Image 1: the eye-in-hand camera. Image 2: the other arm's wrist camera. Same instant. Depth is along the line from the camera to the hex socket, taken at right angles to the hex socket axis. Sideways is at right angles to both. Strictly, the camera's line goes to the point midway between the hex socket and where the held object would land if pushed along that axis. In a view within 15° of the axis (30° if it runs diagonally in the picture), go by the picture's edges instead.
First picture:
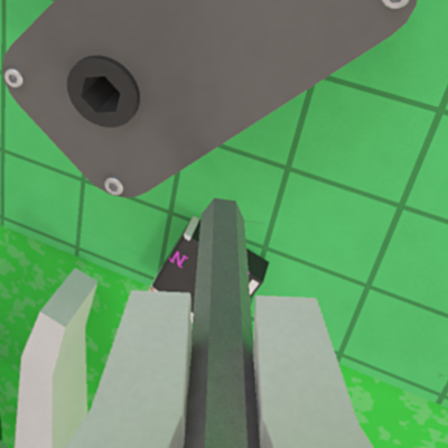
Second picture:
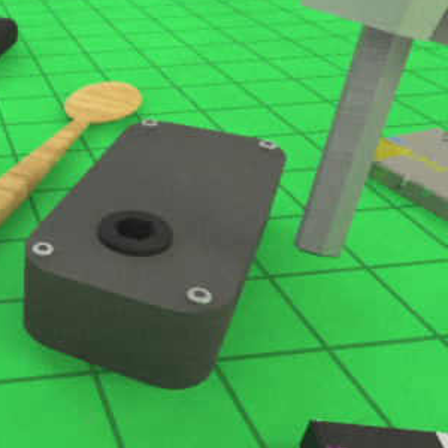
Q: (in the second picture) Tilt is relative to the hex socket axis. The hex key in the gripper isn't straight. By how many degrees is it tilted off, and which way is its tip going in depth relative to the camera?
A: 22°, tip toward the camera
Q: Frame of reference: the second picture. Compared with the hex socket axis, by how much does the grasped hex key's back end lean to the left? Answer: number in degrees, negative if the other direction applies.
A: -1
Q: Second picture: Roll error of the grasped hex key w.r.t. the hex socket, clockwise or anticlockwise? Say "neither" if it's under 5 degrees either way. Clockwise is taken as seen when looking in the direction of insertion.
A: clockwise
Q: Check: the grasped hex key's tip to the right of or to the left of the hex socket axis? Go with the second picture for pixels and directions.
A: right
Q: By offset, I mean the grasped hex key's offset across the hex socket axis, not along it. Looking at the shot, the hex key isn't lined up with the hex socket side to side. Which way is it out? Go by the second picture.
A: Right
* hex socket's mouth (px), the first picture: (100, 94)
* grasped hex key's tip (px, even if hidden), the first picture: (222, 215)
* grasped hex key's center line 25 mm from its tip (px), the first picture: (222, 284)
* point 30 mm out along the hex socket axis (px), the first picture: (18, 181)
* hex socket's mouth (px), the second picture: (135, 228)
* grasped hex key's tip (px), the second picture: (315, 252)
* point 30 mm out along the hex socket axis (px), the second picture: (155, 93)
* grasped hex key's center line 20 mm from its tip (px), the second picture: (349, 149)
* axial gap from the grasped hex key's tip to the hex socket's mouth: 2.4 mm
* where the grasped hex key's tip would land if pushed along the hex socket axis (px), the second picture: (311, 262)
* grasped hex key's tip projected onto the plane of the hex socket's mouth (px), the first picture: (226, 208)
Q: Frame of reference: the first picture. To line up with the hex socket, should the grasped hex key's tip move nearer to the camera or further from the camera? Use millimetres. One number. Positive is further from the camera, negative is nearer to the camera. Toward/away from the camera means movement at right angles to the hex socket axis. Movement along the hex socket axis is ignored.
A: -6.4
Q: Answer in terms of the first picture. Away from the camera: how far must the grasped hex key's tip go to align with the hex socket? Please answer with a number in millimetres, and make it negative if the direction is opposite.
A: -6.4
